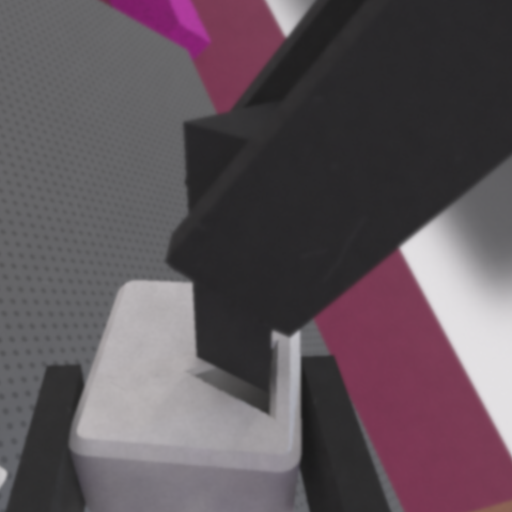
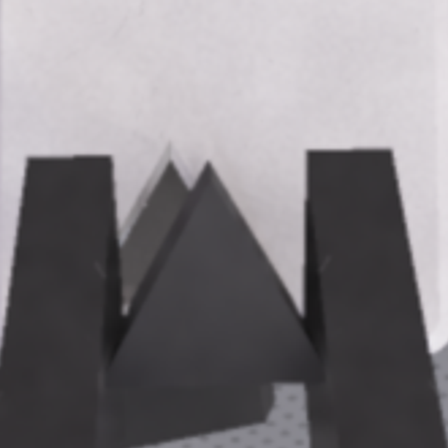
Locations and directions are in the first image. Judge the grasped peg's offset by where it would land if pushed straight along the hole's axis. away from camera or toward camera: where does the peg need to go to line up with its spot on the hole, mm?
toward camera, 4 mm
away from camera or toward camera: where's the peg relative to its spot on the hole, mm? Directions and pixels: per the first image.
away from camera, 4 mm
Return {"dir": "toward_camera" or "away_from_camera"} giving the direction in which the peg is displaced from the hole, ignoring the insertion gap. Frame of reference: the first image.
{"dir": "away_from_camera"}
